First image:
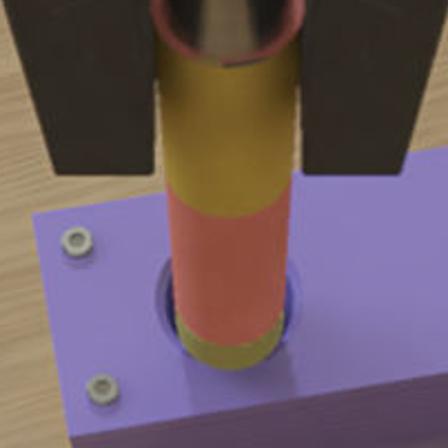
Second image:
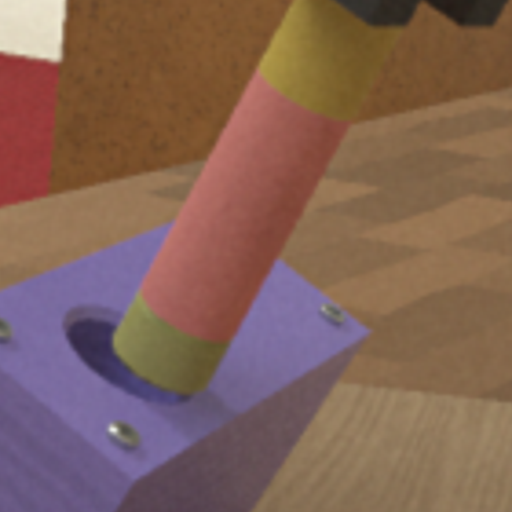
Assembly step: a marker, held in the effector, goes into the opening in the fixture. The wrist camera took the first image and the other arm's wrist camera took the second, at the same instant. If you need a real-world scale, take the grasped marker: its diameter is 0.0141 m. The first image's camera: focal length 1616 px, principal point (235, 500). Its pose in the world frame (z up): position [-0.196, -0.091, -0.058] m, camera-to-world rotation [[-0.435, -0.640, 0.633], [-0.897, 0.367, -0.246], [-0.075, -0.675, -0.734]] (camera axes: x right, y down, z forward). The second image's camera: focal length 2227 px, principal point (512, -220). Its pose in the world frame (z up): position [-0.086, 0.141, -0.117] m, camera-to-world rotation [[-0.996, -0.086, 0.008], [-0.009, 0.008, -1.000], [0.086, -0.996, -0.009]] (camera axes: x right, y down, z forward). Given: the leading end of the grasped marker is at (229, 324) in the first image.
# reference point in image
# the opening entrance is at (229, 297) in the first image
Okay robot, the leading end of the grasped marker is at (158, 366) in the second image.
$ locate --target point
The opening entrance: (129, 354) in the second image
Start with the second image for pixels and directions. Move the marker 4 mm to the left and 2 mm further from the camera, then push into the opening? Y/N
No. Swing the marker's tail end 4 degrees to the right, pivoting on its leading end. Then make that move, and push it straight in.
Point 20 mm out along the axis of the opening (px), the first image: (231, 238)
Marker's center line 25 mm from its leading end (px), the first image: (229, 236)
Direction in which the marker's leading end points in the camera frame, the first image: [0.00, 0.32, 0.95]
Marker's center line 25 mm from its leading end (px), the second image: (245, 206)
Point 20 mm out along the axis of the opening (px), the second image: (207, 233)
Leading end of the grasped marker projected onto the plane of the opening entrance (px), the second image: (152, 375)
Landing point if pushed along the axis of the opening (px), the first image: (229, 328)

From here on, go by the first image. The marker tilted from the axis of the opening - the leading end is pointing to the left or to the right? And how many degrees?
1 degree right
